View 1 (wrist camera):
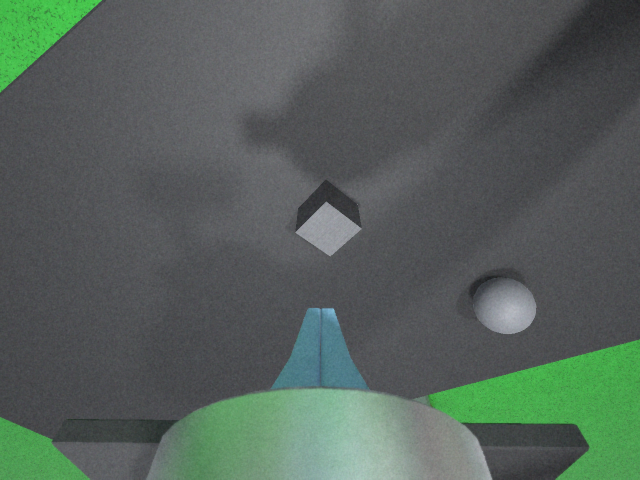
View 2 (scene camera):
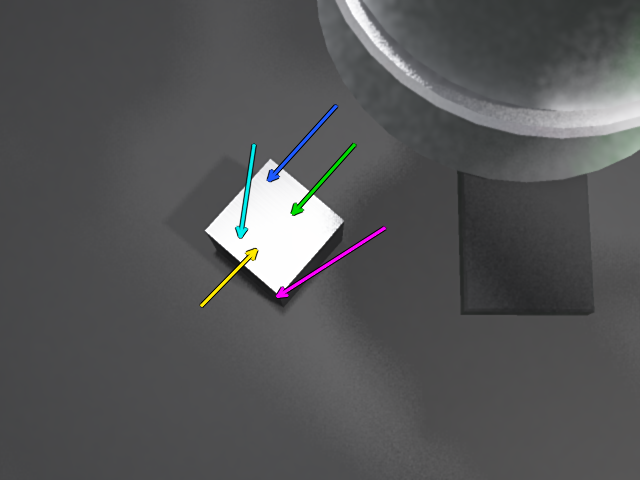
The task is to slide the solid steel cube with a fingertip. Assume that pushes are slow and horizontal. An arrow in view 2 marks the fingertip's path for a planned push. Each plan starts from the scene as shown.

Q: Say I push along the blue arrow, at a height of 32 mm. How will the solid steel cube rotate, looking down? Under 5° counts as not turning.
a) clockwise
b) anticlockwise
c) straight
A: b

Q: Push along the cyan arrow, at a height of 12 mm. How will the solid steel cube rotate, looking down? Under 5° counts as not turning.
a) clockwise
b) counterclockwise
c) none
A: b

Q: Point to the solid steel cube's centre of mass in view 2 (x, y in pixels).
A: [277, 235]
